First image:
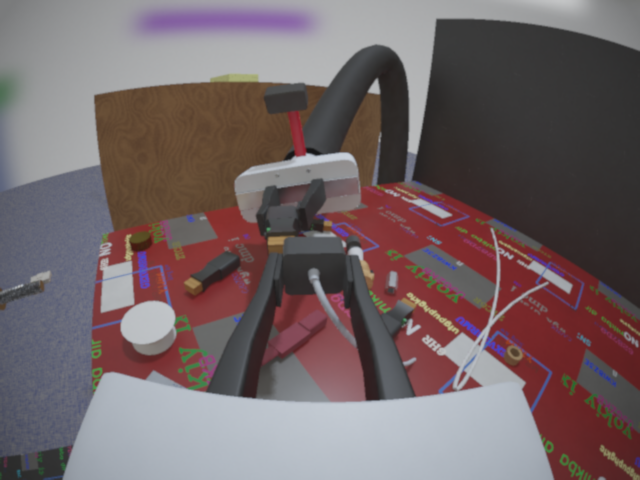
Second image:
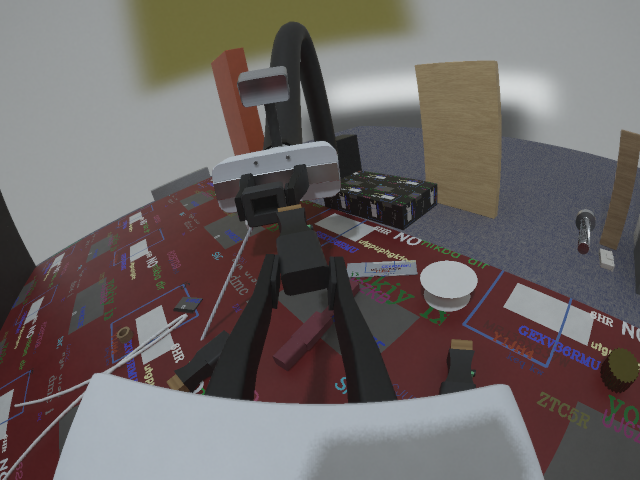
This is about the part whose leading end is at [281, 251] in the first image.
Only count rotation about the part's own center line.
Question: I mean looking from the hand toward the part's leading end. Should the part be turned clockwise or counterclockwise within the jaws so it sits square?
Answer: clockwise
